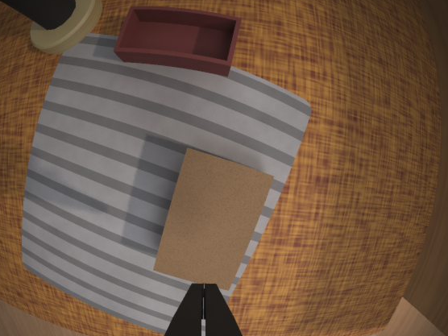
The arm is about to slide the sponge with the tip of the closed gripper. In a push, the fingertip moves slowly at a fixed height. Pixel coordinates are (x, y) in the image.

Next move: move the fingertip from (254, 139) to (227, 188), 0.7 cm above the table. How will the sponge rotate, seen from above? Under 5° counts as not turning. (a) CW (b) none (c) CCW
b
